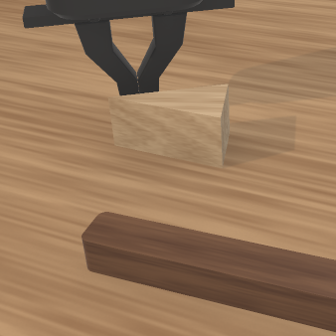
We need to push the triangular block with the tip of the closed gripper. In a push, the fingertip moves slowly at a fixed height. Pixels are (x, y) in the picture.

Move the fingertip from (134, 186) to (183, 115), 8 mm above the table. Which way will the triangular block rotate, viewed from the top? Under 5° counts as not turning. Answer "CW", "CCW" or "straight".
CW
